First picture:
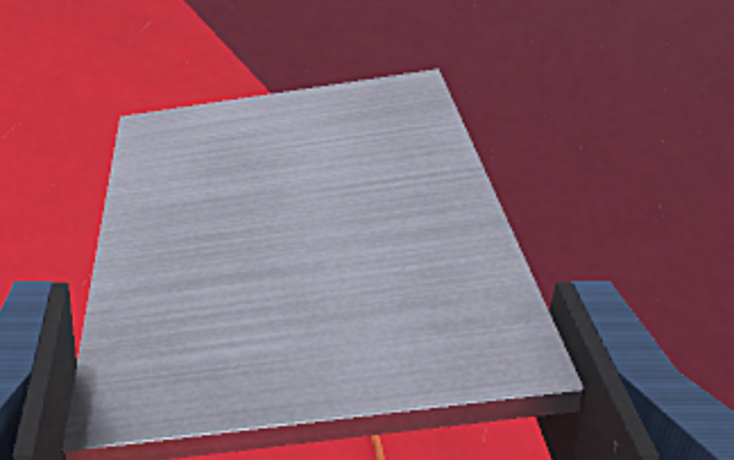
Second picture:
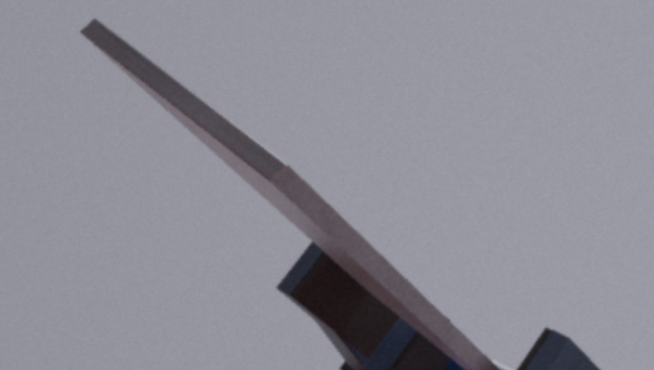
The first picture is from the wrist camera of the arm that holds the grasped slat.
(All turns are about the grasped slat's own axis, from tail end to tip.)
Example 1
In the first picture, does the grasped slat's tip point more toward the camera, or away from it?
Away
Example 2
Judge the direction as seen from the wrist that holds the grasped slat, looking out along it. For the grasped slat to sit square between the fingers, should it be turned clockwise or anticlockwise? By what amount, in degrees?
9.1° clockwise
